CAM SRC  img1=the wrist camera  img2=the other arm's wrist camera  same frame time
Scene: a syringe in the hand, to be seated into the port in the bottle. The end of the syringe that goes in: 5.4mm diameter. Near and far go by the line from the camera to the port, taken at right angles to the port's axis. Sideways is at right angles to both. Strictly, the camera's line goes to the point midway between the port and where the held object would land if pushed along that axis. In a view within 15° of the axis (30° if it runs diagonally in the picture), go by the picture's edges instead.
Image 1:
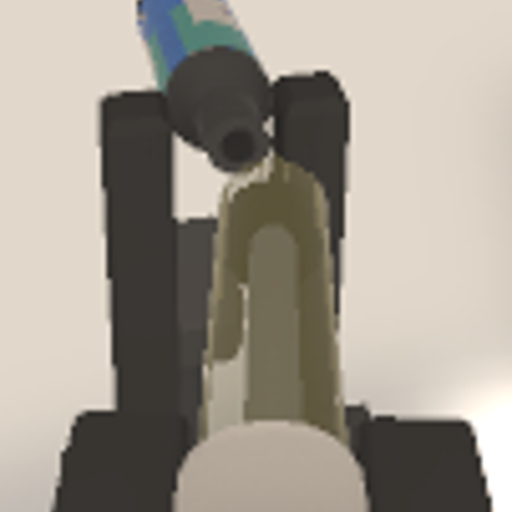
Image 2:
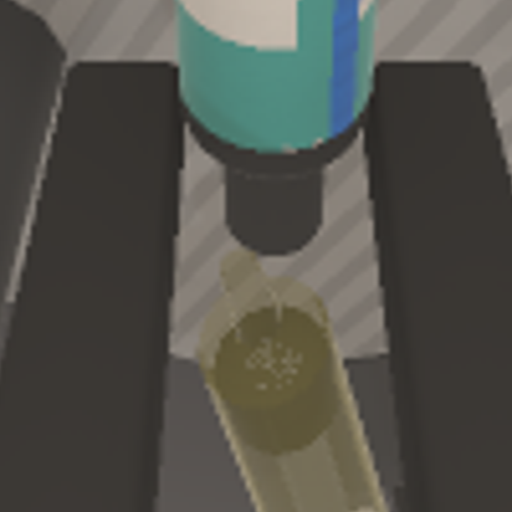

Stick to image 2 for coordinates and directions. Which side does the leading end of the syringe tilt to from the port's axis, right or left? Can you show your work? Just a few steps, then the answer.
Leading end at [239, 267]
30 mm back along its center line: [293, 422]
If it were straight, that would be at [240, 430]
The difference has a component of 52.2 px right
At about 8.49 px/mm, that's 52.2 / 8.49 = 6.1 mm
Its rear end leans asin(6.1 / 30) = 12° that way, so its leading end points left
=> Left
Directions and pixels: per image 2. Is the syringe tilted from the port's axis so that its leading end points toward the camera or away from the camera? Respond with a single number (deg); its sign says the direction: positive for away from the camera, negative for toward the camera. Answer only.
-1
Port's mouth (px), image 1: [238, 145]
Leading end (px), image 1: [272, 168]
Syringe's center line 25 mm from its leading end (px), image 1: [272, 250]
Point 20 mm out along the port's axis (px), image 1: [264, 205]
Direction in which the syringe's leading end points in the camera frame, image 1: [0.00, -0.27, 0.96]
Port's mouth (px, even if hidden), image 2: [273, 212]
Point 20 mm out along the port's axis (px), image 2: [272, 331]
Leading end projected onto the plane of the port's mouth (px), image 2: [238, 213]
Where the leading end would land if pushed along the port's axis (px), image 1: [261, 144]
